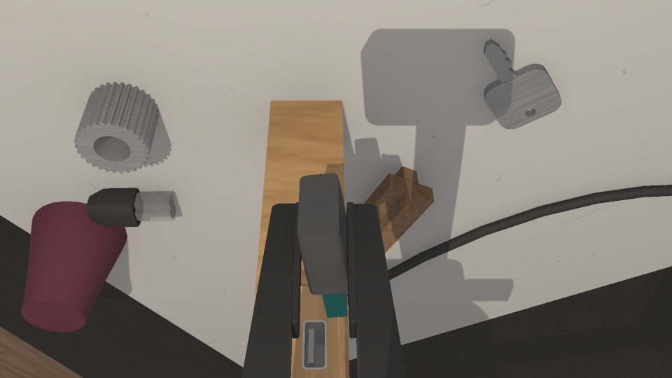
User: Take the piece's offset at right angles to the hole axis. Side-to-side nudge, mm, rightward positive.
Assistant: -5 mm

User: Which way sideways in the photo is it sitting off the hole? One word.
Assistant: right

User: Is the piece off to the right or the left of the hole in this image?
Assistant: The right

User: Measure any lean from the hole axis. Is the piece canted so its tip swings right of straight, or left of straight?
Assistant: Right

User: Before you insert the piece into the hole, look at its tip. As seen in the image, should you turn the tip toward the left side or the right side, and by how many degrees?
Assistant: The left side, 8 degrees

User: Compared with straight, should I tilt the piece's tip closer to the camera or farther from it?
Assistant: Farther from the camera.

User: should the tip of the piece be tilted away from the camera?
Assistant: yes

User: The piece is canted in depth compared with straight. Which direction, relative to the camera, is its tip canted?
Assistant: Toward the camera
